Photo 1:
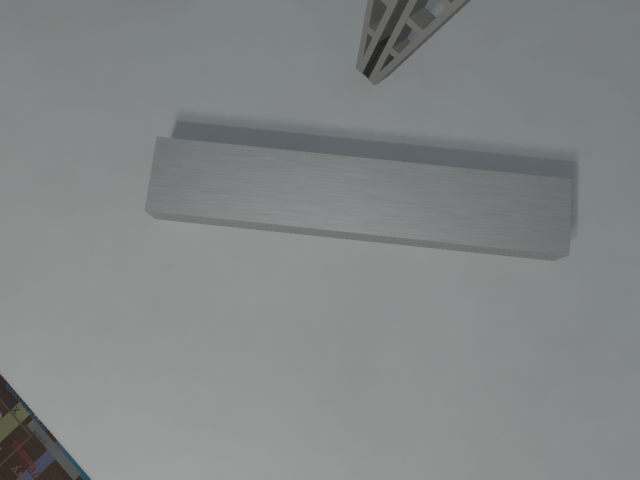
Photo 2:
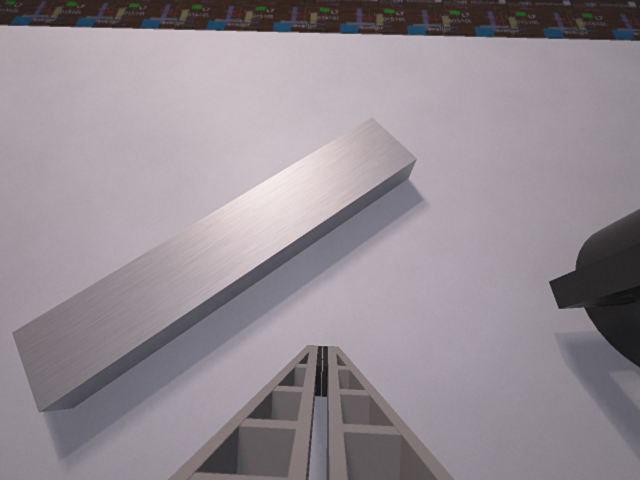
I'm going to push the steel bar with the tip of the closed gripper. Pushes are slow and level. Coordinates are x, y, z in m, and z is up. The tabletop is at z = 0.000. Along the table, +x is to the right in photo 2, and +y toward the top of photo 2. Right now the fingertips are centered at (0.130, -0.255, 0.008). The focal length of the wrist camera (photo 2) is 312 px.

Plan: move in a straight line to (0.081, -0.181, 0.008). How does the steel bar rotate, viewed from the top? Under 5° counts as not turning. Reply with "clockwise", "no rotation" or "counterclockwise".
counterclockwise

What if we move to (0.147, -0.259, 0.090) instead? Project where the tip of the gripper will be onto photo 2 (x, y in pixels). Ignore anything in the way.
(413, 354)

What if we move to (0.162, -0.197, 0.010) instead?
(386, 233)

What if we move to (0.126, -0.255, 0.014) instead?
(312, 358)
